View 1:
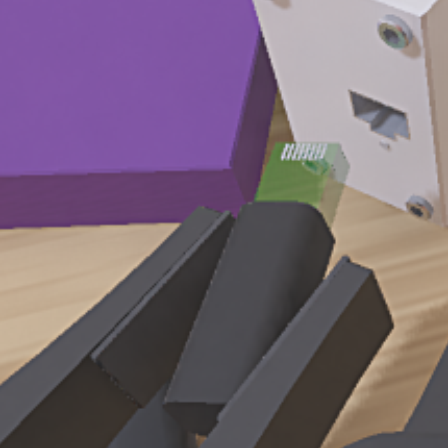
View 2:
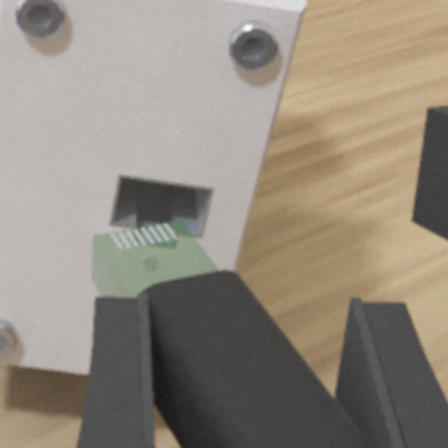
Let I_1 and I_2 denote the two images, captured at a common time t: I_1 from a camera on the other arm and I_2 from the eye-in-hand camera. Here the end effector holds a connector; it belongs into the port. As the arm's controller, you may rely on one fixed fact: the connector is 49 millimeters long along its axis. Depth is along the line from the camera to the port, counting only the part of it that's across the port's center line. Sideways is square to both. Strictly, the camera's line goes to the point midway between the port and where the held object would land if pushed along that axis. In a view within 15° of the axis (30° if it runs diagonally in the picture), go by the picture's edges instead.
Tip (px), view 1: [313, 154]
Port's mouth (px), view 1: [379, 114]
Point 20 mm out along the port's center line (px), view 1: [315, 189]
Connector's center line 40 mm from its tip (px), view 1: [241, 362]
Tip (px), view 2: [135, 249]
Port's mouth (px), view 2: [161, 206]
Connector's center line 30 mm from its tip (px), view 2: [239, 401]
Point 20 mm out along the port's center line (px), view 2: [167, 288]
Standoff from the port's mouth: 14 mm
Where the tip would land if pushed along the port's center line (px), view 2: [133, 192]
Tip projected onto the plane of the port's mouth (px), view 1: [360, 101]
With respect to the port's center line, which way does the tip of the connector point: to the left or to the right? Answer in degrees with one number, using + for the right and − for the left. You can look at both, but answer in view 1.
-18
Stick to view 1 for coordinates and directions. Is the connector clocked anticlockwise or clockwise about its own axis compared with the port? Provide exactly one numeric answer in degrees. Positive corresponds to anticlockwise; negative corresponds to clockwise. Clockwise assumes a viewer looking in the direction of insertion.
+8
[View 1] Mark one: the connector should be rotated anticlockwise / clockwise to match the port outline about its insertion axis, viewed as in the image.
clockwise
